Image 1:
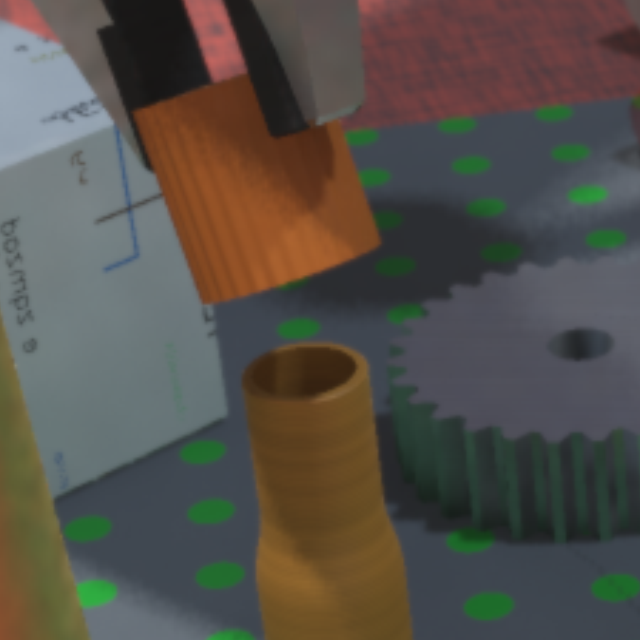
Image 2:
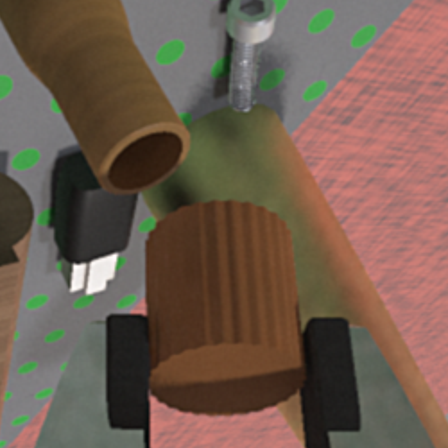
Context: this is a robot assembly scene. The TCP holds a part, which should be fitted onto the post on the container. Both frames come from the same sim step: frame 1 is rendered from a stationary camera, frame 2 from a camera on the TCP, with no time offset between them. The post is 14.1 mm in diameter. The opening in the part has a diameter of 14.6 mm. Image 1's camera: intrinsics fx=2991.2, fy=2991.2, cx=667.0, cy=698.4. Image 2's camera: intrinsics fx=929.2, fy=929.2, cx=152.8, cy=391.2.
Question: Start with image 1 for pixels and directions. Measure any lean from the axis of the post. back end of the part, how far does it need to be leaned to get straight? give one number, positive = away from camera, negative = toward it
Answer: -22°
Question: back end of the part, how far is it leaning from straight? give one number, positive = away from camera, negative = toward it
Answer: +22°
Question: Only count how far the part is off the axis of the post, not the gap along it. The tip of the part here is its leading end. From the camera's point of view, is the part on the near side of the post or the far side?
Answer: The near side.
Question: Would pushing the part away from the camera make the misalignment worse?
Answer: No
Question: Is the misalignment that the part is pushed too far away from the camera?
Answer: No
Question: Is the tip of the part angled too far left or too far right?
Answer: Too far right
